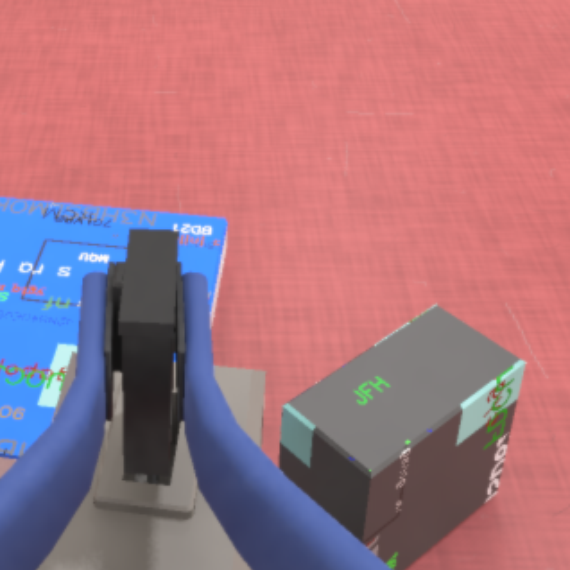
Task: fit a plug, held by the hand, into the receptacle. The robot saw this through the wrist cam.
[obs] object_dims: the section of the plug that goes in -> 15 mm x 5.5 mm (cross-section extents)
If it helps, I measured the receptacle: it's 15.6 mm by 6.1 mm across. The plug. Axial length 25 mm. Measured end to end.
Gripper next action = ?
Roll the plug 5.3 degrees clockwise, as seen from its back end. Shift the plug 1 mm right and 3 mm to the far side. Then guide it straight in.
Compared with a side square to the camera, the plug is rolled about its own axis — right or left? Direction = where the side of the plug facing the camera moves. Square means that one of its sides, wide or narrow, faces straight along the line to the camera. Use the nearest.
left
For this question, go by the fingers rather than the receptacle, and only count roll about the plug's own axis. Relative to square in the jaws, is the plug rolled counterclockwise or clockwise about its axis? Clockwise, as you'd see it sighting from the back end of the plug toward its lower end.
clockwise
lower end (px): (149, 428)
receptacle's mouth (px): (155, 435)
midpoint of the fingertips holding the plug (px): (144, 295)
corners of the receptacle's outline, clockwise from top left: (141, 389), (185, 393), (170, 486), (122, 480)
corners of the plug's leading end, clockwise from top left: (132, 384), (173, 386), (168, 477), (123, 475)
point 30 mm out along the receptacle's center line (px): (151, 255)
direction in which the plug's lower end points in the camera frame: [0.01, 0.85, 0.52]
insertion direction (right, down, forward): [0.03, 0.85, 0.52]
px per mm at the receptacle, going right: 7.7
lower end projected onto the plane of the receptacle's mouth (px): (150, 451)
